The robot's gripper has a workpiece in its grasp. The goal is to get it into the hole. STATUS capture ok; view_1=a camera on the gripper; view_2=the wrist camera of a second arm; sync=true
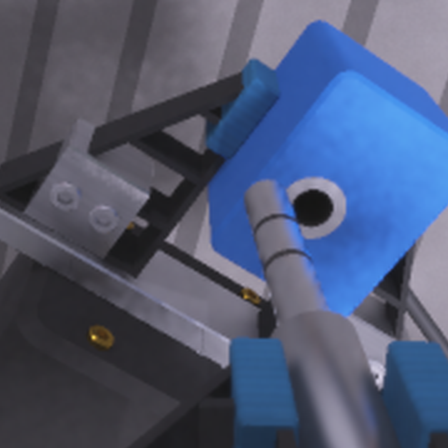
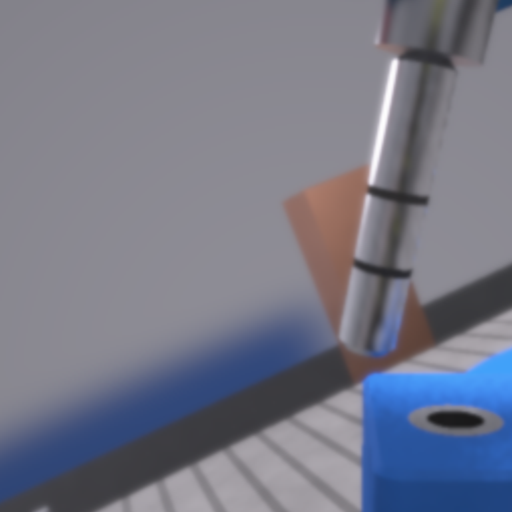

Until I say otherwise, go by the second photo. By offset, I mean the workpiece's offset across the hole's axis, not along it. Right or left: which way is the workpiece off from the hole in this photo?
It's off to the left.
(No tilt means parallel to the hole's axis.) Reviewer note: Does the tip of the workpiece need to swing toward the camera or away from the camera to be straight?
The tip needs to swing 4° toward the camera.
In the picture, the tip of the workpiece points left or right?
left
